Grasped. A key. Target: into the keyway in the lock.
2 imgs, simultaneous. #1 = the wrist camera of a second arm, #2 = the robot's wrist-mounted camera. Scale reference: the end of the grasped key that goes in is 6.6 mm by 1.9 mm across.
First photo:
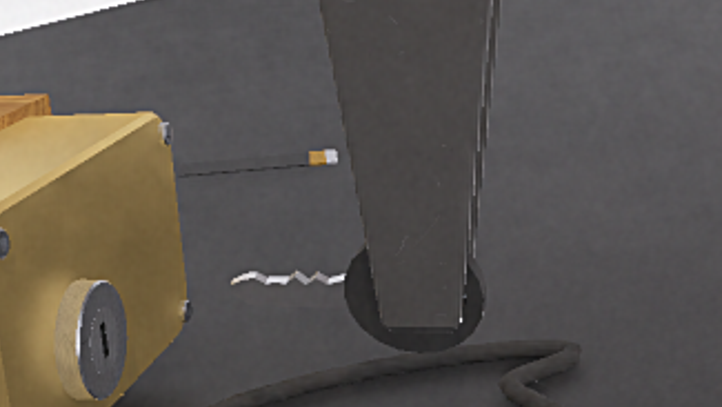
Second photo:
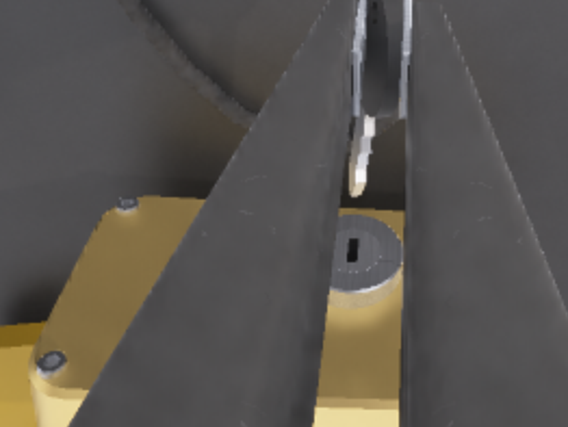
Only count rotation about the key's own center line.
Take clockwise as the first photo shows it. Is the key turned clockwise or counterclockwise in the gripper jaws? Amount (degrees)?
16° counterclockwise
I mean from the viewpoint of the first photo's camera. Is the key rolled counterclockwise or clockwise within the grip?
Counterclockwise
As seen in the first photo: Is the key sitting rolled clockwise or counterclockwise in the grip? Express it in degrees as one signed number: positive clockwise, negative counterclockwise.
-16
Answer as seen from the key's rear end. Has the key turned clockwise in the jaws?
No
